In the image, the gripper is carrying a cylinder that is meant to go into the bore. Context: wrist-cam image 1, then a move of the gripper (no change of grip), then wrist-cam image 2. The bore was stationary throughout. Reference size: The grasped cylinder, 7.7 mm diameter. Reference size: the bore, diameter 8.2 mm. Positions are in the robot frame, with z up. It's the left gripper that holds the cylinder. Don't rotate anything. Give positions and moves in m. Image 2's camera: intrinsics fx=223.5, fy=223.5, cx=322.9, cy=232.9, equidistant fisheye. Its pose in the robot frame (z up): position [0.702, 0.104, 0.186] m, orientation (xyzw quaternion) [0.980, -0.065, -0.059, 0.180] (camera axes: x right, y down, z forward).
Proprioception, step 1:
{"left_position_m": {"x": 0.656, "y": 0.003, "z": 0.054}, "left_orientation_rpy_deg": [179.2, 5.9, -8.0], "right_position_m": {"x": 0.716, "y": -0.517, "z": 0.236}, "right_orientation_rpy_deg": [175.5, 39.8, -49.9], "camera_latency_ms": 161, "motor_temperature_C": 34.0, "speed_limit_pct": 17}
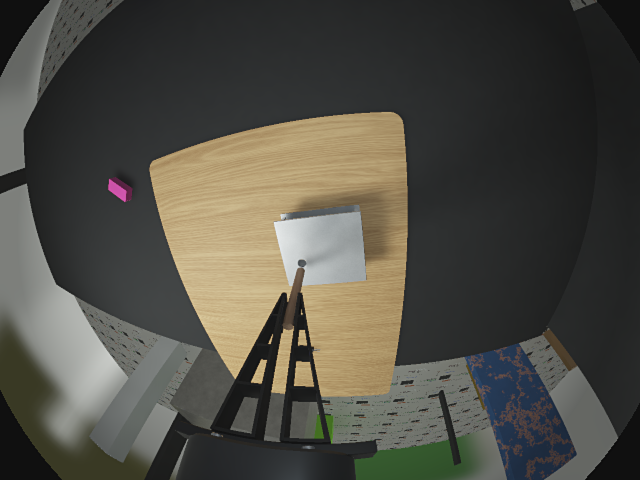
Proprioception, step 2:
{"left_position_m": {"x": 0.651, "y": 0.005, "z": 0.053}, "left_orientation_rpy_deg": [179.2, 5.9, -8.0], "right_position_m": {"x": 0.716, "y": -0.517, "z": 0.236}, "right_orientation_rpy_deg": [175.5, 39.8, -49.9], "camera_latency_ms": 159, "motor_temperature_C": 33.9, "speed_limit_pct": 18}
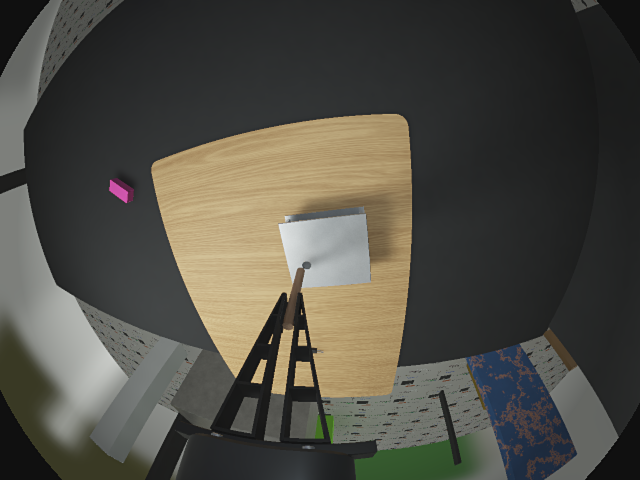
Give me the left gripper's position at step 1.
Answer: {"x": 0.656, "y": 0.003, "z": 0.054}
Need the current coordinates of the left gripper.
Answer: {"x": 0.651, "y": 0.005, "z": 0.053}
